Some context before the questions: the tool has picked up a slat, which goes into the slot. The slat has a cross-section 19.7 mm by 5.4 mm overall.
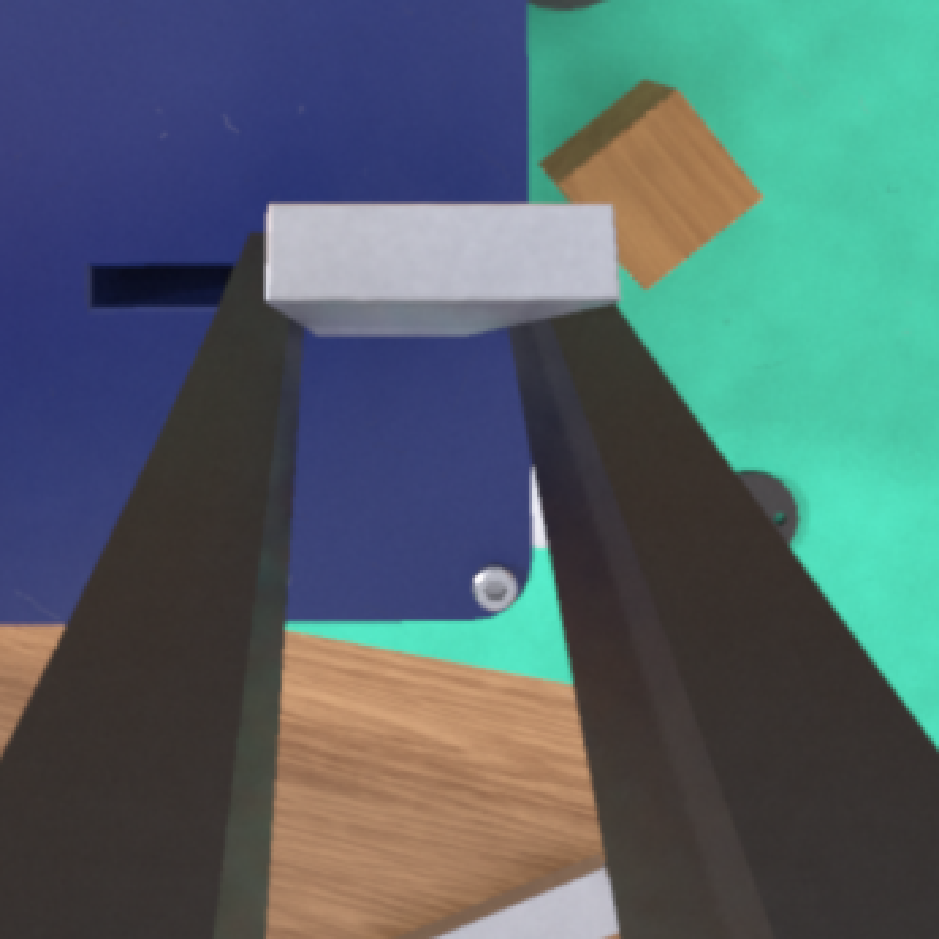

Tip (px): (392, 313)
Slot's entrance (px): (162, 287)
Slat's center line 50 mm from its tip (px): (412, 288)
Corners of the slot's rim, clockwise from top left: (89, 267), (234, 265), (235, 307), (90, 309)
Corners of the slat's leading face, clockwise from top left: (318, 293), (465, 293), (466, 335), (317, 335)
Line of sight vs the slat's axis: 3°
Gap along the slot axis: 6.2 mm
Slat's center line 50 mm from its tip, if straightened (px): (408, 502)
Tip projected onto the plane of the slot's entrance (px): (390, 300)

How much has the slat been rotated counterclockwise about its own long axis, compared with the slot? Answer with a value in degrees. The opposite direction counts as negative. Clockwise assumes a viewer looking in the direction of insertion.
-1

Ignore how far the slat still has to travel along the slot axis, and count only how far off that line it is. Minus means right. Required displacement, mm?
31.1 mm

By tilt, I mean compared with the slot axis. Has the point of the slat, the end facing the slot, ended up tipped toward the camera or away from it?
Away from it

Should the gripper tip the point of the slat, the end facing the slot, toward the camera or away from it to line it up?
Toward the camera
